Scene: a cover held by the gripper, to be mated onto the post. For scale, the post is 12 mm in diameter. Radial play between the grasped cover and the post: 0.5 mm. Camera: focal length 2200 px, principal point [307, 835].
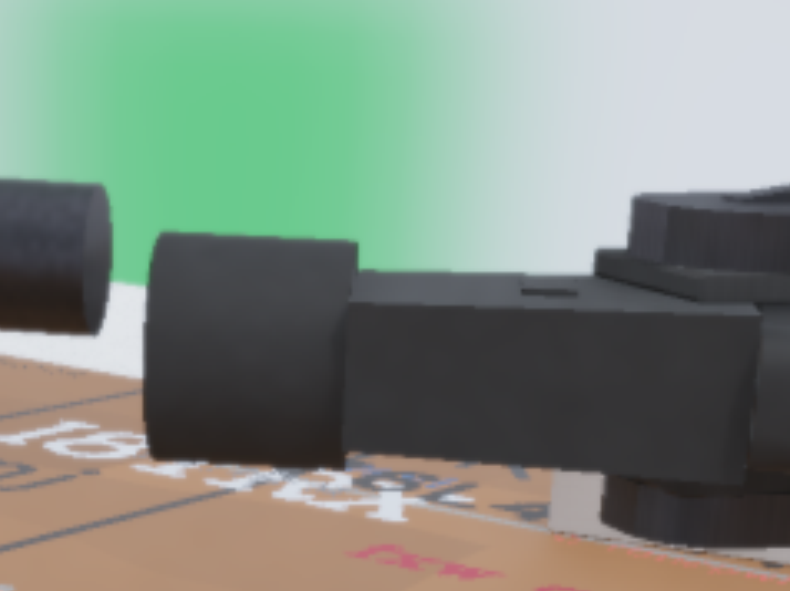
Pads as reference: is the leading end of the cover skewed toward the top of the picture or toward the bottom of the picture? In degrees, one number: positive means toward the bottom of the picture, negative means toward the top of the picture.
1

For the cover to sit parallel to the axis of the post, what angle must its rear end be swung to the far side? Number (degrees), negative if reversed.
-3

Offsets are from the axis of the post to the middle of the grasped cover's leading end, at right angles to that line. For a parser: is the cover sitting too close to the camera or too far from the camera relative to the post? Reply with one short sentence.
It is too far from the camera.

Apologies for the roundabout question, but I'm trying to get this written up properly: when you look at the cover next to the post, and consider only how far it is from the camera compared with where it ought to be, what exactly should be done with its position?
Move it closer to the camera
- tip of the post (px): [98, 261]
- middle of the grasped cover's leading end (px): [156, 346]
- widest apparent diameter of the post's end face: 154 px
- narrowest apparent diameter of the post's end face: 29 px
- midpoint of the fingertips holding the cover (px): [634, 370]
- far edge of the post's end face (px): [112, 263]
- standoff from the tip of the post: 3.2 mm
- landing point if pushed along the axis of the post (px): [120, 344]
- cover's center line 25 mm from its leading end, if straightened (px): [447, 367]
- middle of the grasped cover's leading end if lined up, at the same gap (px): [136, 263]
